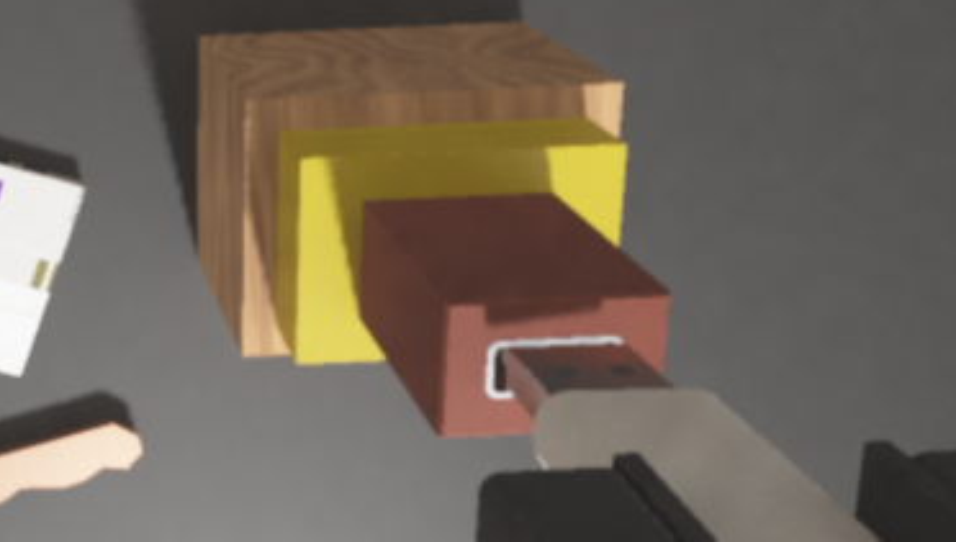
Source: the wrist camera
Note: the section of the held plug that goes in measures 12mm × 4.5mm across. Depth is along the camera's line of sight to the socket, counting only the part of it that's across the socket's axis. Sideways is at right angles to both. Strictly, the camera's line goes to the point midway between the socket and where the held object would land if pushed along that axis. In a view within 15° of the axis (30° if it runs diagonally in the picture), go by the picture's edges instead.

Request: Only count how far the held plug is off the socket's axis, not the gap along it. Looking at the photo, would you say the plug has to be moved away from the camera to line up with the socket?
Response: Yes
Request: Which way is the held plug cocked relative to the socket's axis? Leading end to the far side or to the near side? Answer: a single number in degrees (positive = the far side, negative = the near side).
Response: 5
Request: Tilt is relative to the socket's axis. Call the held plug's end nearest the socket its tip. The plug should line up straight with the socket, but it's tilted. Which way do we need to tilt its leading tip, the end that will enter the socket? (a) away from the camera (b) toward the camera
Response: b
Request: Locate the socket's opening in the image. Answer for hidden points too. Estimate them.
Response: (554, 367)
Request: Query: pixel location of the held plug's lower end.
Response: (565, 364)
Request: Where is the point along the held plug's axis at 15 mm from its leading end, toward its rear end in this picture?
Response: (642, 444)
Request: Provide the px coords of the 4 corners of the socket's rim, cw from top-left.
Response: (494, 347), (617, 341), (614, 387), (491, 392)
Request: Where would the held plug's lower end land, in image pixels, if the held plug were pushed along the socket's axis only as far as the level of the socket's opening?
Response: (553, 351)
